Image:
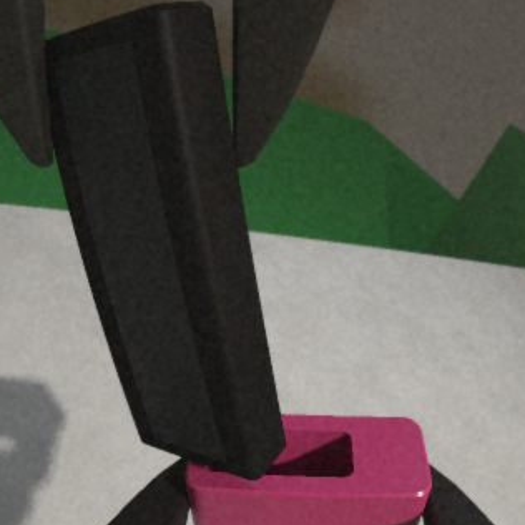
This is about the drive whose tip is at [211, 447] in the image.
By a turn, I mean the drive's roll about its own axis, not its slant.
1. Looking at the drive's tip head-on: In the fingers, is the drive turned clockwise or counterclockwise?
counterclockwise

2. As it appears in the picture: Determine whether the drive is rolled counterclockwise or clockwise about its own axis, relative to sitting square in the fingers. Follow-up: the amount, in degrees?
clockwise, 27 degrees
